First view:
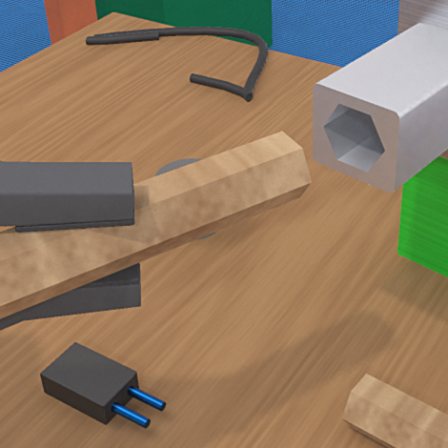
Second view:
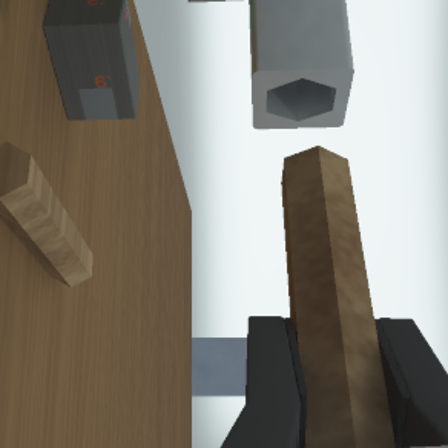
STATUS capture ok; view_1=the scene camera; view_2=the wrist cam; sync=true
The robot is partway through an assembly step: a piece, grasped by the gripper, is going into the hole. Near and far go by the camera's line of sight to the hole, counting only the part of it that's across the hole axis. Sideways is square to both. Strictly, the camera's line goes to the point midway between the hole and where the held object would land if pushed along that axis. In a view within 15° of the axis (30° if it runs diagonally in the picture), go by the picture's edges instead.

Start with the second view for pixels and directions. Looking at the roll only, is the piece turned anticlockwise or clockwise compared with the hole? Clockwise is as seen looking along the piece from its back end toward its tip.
clockwise
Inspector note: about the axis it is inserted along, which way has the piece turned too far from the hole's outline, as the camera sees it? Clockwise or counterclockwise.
clockwise
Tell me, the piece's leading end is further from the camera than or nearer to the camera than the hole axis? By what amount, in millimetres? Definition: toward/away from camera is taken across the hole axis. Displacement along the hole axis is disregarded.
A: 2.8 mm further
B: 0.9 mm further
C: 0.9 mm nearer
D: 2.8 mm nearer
D
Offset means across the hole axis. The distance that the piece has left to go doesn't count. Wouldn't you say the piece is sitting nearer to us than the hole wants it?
Yes
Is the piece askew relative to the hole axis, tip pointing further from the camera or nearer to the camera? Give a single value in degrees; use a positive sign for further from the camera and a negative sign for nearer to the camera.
16
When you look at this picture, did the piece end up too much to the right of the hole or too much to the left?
right
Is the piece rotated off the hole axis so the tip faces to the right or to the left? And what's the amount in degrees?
left, 1°
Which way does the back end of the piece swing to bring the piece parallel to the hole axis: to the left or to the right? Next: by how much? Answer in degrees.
left, 1°
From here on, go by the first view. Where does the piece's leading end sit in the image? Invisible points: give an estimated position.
(291, 164)
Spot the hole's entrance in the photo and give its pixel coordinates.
(353, 138)
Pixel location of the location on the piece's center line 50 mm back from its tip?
(115, 231)
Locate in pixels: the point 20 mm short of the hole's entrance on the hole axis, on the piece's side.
(308, 168)
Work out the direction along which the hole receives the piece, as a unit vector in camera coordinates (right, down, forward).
[0.65, -0.43, 0.63]
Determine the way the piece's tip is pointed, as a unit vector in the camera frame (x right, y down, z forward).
[0.83, -0.32, 0.45]
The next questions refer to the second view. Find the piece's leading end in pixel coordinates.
(313, 171)
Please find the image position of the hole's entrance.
(300, 100)
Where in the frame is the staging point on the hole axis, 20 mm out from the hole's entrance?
(304, 165)
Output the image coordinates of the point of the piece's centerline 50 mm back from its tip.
(334, 347)
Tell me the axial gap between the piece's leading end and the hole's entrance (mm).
23.4 mm
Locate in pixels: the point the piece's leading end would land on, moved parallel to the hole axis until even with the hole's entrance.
(308, 94)
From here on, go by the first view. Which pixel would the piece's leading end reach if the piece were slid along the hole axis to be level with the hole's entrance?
(344, 129)
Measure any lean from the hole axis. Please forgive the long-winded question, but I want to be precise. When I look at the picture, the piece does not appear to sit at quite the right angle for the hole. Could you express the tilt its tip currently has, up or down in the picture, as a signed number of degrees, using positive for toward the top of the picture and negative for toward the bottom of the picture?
-11°
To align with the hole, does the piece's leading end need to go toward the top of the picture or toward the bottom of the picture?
down
